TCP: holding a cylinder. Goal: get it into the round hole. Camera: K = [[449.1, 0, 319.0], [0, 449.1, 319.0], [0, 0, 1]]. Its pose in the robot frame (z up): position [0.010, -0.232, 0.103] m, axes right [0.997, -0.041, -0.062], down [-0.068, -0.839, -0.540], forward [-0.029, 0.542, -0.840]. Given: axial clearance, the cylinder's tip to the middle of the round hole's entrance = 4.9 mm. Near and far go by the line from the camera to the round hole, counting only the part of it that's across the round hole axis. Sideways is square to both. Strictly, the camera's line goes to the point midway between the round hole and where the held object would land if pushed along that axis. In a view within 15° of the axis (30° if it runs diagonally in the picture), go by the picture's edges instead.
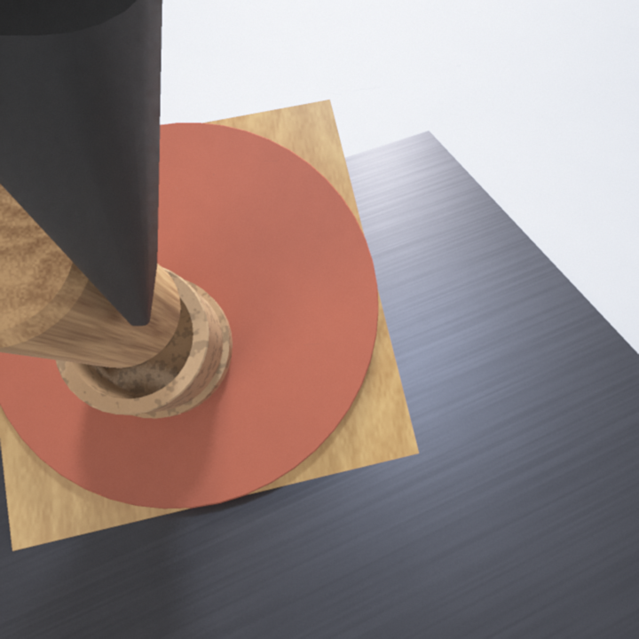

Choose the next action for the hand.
Shift the cylinder 5.6 mm toward the bottom of the picture and 2.2 mm nearer to the camera. Then guide it straight in.

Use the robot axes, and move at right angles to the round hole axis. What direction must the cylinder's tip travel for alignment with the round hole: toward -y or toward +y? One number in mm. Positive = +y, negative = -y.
-5.5

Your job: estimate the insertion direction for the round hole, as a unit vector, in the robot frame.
[-0.07, 0.40, -0.91]

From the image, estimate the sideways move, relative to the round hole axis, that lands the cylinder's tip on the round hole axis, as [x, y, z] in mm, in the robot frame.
[-0.3, -5.5, -2.4]

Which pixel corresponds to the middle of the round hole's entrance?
(131, 336)

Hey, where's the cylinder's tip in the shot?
(125, 311)

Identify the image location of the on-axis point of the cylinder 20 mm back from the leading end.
(89, 294)

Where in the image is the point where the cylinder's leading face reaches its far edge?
(80, 293)

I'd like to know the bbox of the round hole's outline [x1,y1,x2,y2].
[68, 277, 193, 398]

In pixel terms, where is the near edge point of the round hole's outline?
(187, 358)

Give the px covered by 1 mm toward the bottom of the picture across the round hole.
3.8

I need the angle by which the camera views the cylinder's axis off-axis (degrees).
24°

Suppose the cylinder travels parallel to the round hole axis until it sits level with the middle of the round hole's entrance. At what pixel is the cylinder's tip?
(132, 314)

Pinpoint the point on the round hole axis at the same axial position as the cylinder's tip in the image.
(123, 334)

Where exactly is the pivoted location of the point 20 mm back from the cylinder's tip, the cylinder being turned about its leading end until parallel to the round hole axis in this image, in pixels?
(89, 294)
